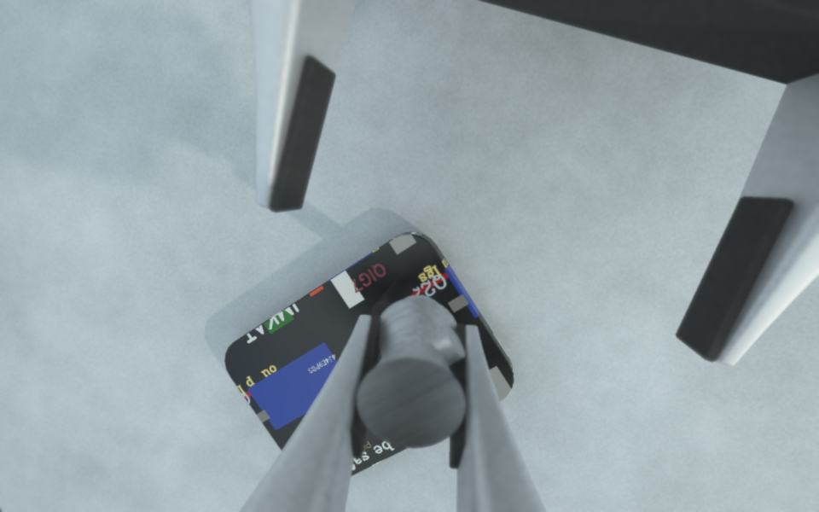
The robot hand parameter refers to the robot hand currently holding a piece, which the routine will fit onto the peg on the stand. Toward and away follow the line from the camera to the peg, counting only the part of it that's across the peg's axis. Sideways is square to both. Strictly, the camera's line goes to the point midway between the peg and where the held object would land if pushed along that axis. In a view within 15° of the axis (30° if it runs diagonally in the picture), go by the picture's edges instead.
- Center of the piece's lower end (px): [418, 317]
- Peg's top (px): [384, 314]
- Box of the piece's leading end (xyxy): [393, 294, 444, 340]
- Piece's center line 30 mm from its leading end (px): [410, 403]
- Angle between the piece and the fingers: 23.5°
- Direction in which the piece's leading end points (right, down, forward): [0.06, -0.32, 0.94]
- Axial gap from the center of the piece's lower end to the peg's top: 3.7 mm
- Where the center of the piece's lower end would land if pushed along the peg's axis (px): [421, 312]

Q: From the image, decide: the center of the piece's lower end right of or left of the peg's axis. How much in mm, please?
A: Right, 7.3 mm

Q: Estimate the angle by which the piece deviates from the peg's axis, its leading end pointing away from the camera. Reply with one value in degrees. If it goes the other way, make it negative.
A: -4.3

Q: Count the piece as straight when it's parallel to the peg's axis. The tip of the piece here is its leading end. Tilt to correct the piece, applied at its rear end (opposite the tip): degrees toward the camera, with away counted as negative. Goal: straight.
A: 4.3°

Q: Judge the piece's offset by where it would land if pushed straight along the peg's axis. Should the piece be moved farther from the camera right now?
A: Yes

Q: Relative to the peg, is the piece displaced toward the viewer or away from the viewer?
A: Toward the viewer

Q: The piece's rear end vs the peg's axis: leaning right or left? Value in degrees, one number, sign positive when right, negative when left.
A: 9.6

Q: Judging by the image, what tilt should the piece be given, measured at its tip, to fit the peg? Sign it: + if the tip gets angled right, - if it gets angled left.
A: 9.6°
